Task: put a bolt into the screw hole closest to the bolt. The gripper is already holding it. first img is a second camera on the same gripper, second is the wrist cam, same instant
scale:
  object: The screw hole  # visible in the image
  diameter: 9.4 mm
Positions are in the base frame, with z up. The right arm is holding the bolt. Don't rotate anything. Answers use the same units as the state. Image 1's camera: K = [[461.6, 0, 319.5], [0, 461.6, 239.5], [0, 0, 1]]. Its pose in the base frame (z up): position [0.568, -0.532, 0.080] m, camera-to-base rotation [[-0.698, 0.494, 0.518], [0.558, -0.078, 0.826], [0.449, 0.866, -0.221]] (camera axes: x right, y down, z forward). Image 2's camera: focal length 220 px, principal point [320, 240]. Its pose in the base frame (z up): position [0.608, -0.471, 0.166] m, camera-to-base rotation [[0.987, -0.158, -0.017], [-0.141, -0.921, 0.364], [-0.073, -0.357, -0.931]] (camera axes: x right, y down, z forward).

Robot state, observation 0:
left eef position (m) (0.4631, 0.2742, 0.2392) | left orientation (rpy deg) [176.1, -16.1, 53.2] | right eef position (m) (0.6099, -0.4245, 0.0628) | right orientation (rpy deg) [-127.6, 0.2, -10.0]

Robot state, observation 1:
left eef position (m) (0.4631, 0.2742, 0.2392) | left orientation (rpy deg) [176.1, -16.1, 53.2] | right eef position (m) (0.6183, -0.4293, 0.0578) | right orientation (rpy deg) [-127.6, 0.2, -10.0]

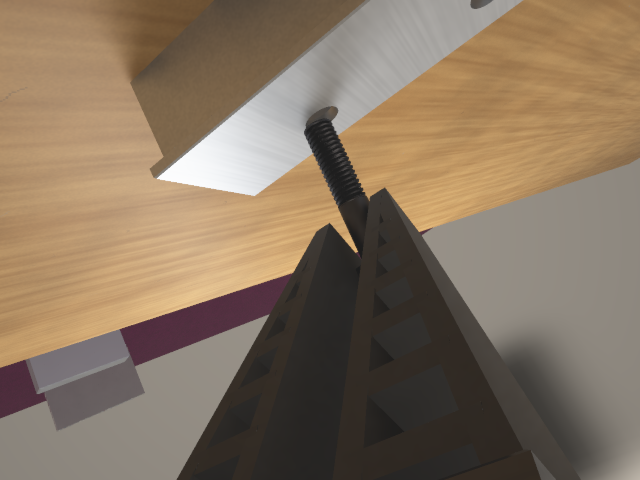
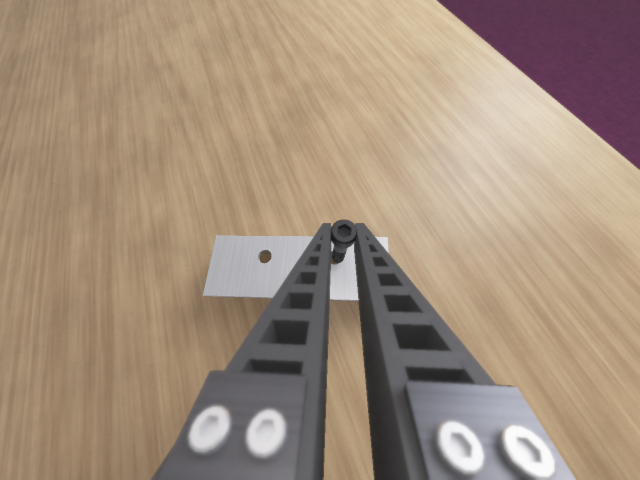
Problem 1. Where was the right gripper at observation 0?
(0.6099, -0.4245, 0.0628)

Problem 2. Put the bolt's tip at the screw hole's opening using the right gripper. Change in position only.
(-0.0020, 0.0007, -0.0013)

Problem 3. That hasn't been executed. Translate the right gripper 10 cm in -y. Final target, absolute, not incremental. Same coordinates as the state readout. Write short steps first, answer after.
Now at (0.6183, -0.4293, 0.0578)
Move by (0.0000, -0.1000, 0.0000)
x: 0.6183 + 0.0000 = 0.6183
y: -0.4293 - 0.1000 = -0.5293
z: 0.0578 + 0.0000 = 0.0578
=> (0.6183, -0.5293, 0.0578)

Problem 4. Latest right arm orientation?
[-127.6, 0.2, -10.0]
